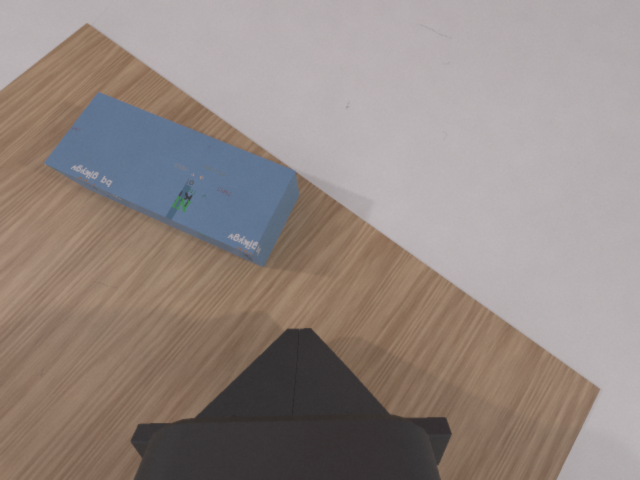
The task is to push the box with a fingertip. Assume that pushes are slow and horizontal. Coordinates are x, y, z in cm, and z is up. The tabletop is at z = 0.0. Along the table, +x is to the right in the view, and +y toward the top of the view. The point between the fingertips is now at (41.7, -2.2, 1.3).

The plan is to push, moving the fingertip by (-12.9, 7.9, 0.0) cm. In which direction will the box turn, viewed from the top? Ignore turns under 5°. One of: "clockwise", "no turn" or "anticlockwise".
no turn

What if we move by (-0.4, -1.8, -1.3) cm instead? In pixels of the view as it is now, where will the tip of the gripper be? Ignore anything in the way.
(292, 371)

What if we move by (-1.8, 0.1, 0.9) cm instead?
(256, 333)
